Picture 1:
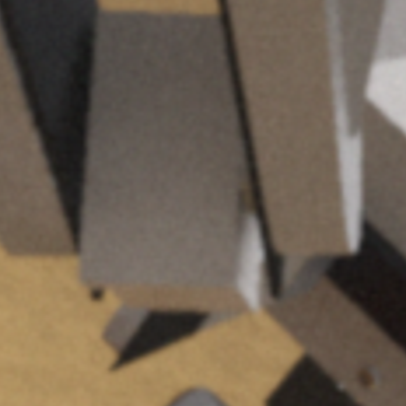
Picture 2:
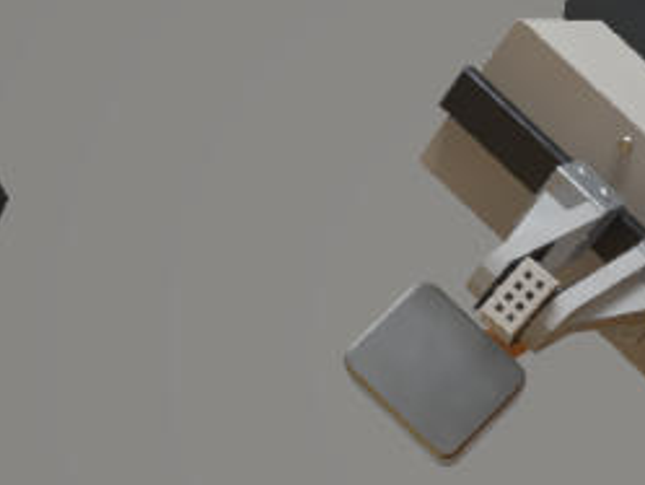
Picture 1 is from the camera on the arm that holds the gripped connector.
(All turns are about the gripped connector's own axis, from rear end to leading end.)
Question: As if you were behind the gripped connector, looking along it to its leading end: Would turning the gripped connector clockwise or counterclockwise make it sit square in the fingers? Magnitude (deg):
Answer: 3 degrees counterclockwise
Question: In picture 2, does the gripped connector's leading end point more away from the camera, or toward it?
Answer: toward
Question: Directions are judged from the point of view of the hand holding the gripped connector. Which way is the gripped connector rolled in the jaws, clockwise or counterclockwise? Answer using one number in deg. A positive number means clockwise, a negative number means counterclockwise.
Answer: 3
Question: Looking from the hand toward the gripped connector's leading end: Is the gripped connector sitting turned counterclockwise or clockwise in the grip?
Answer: clockwise
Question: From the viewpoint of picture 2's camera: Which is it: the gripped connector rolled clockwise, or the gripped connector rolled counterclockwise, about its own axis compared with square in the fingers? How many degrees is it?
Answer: 3 degrees counterclockwise
